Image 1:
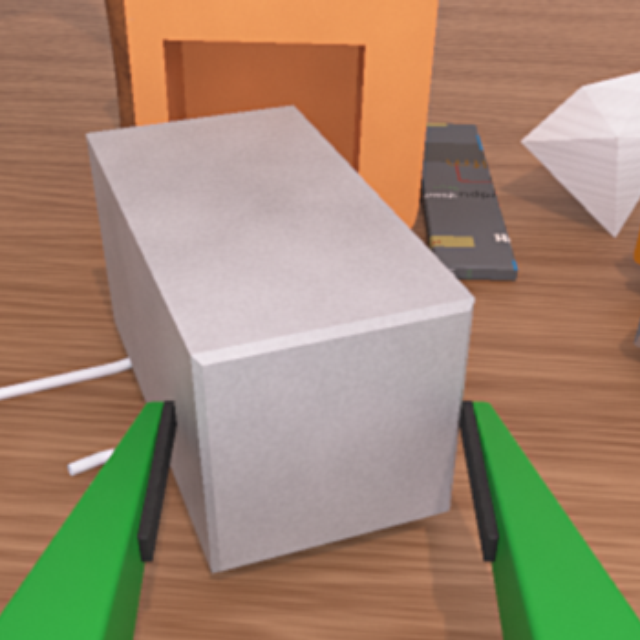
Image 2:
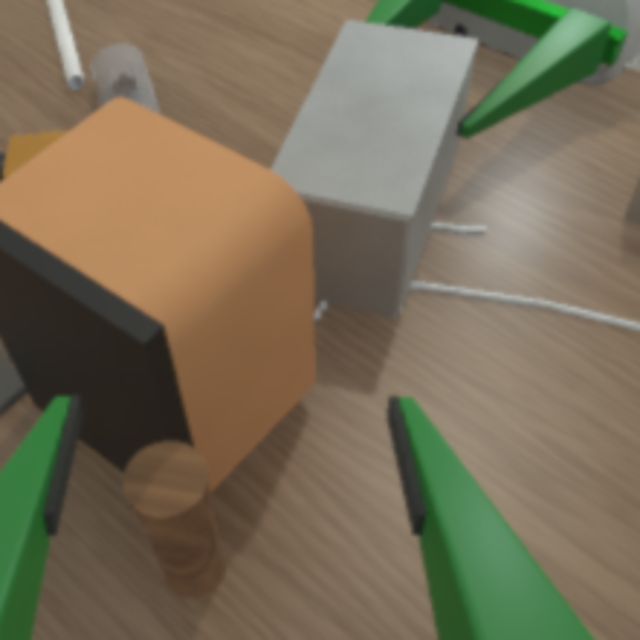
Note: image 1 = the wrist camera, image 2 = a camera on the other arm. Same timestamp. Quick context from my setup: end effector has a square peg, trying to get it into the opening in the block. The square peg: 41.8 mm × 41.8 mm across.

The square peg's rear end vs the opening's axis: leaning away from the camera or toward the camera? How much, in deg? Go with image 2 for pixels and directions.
away, 11°
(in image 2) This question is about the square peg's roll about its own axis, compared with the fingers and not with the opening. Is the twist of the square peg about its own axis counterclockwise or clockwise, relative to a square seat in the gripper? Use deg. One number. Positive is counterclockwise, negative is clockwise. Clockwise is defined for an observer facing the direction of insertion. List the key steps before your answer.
Across its tip, its midline runs from [268, 243] to [399, 273]
Square in the fingers, that would run from [268, 243] to [399, 273]
So it's rolled about 0°
Final answer: 0
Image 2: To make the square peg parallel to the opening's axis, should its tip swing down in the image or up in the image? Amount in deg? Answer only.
up, 17°
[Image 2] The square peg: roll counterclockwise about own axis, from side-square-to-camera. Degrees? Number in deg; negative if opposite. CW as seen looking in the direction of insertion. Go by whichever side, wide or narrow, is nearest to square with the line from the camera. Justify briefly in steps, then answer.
Across its tip, its midline runs from [268, 243] to [399, 273]
Square to the camera, that would run from [269, 232] to [396, 284]
So it's rolled about 14° clockwise
Final answer: -14
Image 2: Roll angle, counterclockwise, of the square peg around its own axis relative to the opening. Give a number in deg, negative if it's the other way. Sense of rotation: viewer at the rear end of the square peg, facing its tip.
1
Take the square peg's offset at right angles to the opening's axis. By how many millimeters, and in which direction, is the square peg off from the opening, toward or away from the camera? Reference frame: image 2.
3.2 mm toward the camera
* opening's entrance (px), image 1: [265, 140]
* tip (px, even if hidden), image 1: [199, 214]
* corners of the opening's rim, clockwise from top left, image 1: [162, 39], [365, 44], [355, 229], [176, 225]
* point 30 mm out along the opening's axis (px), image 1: [259, 197]
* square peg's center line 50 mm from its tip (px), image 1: [273, 338]
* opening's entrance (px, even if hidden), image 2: [230, 291]
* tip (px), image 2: [332, 258]
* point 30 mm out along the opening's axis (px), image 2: [298, 228]
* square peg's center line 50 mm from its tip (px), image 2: [379, 146]
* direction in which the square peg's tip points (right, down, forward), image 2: [-0.35, 0.80, -0.48]
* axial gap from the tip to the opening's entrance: 29.8 mm
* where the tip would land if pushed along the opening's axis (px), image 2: [266, 322]
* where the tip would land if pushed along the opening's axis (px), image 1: [211, 156]
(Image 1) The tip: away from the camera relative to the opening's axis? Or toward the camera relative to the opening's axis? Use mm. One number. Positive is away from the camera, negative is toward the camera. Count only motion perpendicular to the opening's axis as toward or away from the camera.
6.4
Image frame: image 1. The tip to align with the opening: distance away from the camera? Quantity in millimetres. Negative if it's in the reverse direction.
-6.4
